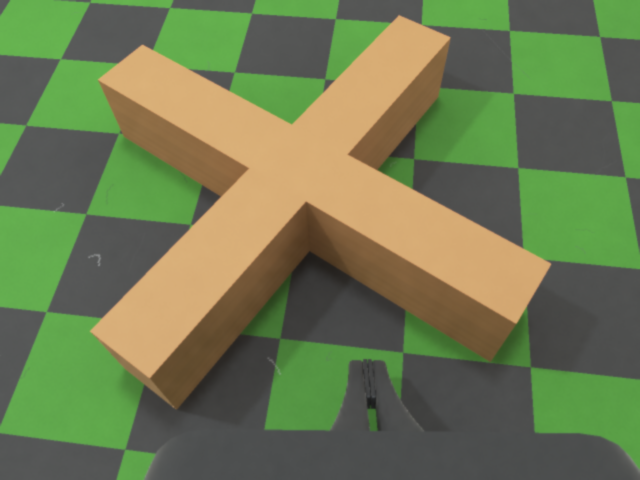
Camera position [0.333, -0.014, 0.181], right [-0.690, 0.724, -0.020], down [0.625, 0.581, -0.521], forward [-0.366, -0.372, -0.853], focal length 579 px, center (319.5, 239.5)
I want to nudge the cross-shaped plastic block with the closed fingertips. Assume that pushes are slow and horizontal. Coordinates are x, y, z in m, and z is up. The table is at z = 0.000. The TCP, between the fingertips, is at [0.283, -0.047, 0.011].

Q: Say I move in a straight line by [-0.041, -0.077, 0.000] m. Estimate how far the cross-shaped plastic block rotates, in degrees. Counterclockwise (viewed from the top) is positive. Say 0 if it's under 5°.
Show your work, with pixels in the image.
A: The push goes from [367, 364] to [285, 153].
In the image, it goes mostly up.
The center of mass is at [300, 189]. Projected to the push's height, it's at [301, 197].
The push's line passes through the center of mass.
Pushing up, through the center of mass, slides it with almost no turn.
Answer: 0
